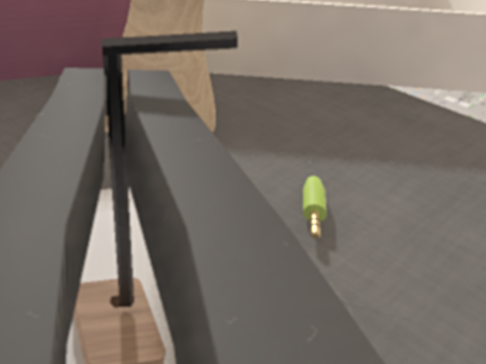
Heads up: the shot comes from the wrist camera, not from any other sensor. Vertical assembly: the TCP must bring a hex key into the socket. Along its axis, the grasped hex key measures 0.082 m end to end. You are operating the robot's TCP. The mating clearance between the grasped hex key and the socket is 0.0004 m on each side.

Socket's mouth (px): [117, 301]
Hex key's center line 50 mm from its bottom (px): [118, 157]
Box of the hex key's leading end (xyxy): [119, 297, 134, 308]
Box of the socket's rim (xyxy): [108, 295, 125, 308]
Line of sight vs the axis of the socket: 43.5°
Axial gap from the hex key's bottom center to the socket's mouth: 0.17 cm
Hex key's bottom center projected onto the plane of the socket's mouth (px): [126, 307]

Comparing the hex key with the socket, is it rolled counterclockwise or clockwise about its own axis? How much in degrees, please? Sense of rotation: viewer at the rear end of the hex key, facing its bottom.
Hard to tell from this view: probably between 27.0° clockwise and 1.0° counterclockwise. I'd look again from closer, or from another side.

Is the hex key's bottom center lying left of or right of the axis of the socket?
Right

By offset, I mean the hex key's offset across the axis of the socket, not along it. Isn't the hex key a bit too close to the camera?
Yes

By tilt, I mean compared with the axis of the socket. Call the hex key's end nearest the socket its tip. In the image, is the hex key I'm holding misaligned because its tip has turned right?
Yes

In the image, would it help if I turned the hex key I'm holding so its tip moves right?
No

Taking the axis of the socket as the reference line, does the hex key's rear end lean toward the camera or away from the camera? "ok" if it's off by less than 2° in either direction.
ok

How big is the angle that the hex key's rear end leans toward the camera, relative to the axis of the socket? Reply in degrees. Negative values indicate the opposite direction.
1.0
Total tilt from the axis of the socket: 6.6°
